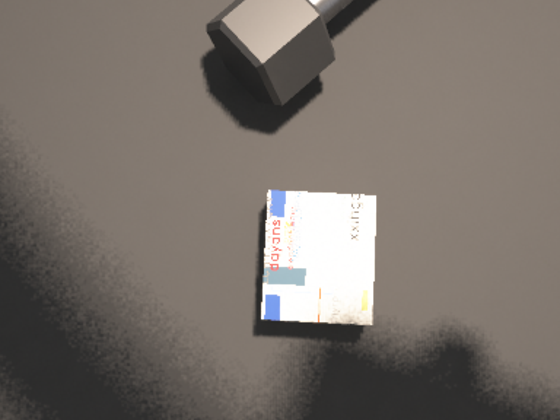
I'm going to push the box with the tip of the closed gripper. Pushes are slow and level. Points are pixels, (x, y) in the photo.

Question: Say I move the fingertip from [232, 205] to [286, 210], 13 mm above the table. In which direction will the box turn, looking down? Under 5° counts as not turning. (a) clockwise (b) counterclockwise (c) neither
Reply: a
